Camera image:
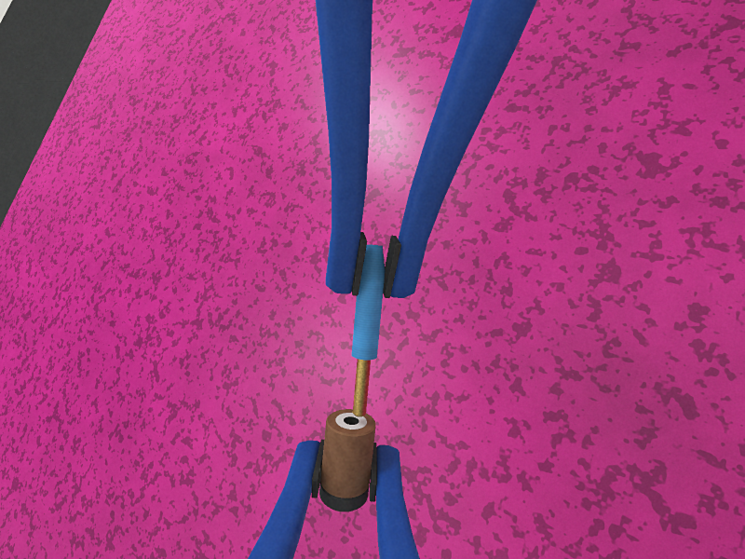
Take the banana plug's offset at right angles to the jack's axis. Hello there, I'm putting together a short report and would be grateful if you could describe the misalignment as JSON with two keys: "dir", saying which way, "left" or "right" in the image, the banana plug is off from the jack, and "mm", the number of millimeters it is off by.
{"dir": "right", "mm": 2.1}

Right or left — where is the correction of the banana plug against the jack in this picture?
Left
